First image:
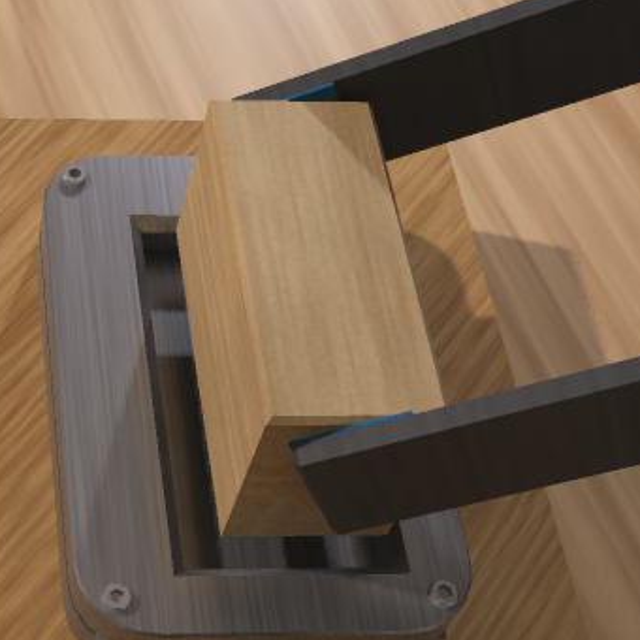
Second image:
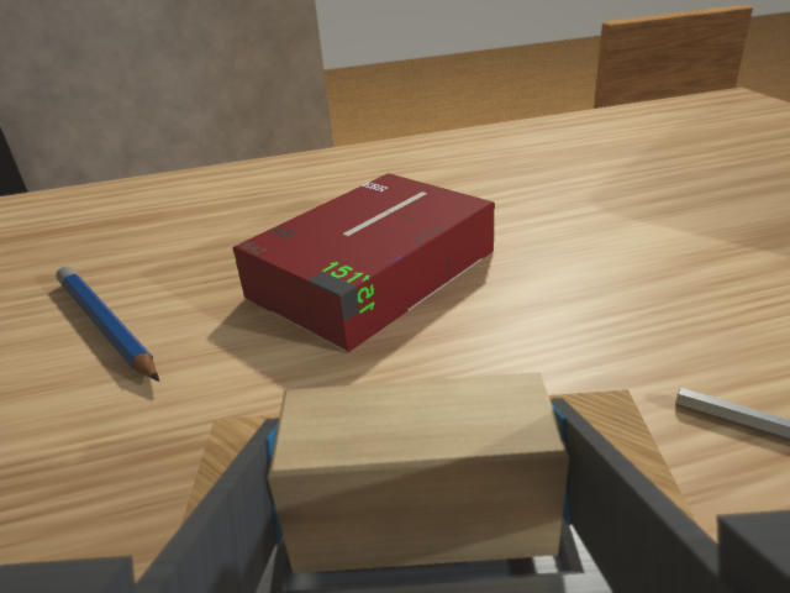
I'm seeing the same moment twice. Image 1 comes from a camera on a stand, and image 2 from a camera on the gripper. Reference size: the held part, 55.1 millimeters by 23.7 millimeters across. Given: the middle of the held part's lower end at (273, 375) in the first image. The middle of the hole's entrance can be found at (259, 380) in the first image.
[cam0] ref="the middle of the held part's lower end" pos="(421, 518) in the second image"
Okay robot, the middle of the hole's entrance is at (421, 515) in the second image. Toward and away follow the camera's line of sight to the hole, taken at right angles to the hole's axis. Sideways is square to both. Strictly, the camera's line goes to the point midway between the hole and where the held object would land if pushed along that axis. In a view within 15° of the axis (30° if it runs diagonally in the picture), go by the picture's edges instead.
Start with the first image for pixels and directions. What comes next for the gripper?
It's lined up and straight, so guide it straight in.
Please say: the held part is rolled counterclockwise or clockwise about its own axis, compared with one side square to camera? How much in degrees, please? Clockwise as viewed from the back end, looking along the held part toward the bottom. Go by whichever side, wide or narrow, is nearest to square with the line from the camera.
counterclockwise, 26 degrees
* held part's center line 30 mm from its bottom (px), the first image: (322, 251)
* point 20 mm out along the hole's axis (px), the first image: (289, 301)
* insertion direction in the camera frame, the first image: [-0.06, 0.56, 0.83]
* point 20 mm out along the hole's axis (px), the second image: (417, 454)
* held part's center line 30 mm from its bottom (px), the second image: (414, 421)
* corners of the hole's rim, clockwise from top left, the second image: (295, 474), (540, 457), (572, 565), (280, 585)
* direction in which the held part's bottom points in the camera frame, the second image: [0.07, 0.84, 0.54]
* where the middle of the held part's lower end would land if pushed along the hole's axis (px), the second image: (422, 522)
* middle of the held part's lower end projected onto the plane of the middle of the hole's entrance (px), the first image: (271, 380)
